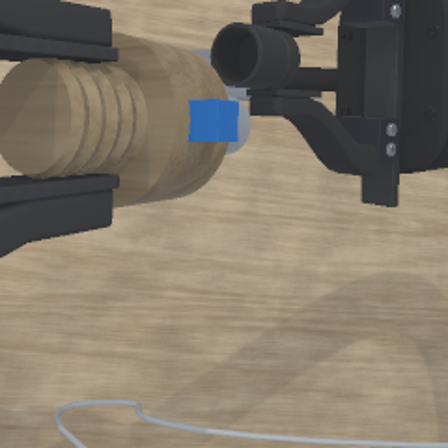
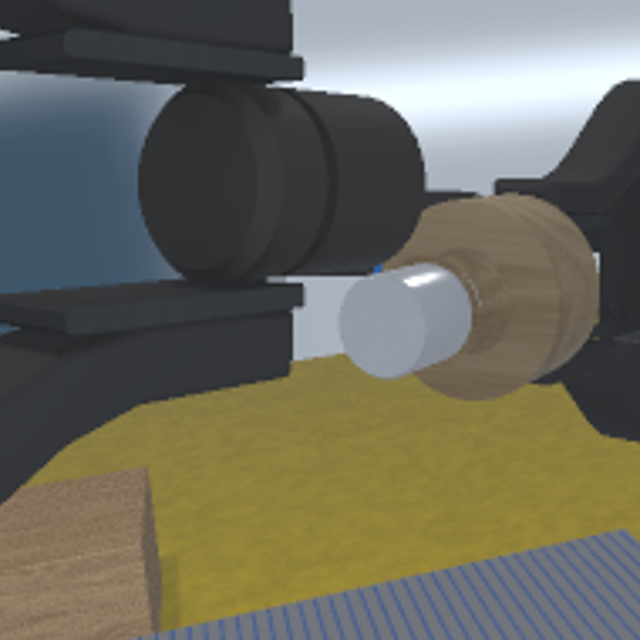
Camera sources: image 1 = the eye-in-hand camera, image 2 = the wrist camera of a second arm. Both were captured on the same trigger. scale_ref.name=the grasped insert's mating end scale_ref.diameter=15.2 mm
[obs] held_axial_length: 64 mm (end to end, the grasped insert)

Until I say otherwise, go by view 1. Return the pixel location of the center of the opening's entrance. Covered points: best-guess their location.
[234, 54]

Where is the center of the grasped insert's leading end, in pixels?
[226, 125]

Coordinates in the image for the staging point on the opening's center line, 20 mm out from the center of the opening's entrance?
[191, 48]

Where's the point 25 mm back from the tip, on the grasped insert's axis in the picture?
[169, 122]

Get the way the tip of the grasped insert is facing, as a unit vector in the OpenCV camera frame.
[0.52, 0.03, 0.85]

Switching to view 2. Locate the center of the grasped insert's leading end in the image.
[381, 327]

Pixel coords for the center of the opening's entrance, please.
[358, 182]

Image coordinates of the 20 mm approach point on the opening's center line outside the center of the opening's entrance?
[457, 182]

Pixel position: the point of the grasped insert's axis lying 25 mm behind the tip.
[461, 301]

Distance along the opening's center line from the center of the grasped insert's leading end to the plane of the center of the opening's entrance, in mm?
23.3 mm

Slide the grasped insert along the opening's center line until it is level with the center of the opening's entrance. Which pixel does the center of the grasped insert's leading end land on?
[261, 349]

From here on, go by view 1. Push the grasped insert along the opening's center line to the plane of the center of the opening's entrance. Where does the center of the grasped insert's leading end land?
[275, 124]

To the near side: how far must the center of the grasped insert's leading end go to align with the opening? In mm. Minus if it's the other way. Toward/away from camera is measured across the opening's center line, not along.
-16.5

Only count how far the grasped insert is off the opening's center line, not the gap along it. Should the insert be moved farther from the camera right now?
Yes

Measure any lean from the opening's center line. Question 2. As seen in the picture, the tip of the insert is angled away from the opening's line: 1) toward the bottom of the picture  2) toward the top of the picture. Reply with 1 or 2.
1

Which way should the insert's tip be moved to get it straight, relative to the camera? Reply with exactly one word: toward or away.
toward

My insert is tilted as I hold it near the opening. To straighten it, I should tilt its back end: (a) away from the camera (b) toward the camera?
a
